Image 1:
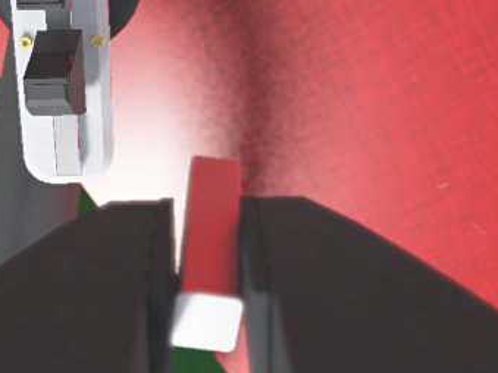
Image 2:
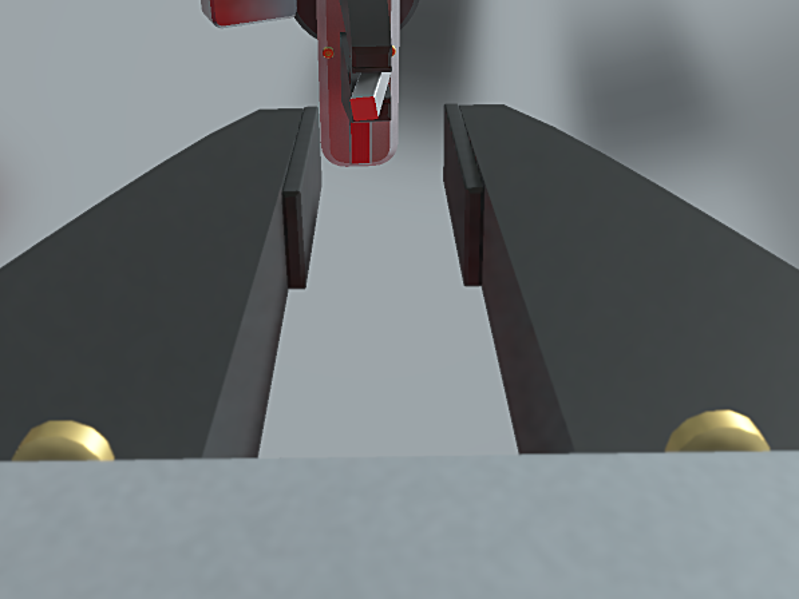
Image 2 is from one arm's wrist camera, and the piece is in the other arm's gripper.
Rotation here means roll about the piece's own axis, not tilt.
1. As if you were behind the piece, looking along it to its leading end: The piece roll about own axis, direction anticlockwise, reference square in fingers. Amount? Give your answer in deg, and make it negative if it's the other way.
-9.0
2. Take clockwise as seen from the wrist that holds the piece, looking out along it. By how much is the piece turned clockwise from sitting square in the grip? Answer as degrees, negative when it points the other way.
9.0
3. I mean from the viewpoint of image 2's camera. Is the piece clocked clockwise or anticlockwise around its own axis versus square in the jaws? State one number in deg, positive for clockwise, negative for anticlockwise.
-9.0
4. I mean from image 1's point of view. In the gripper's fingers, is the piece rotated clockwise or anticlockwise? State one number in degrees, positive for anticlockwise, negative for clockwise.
-9.0
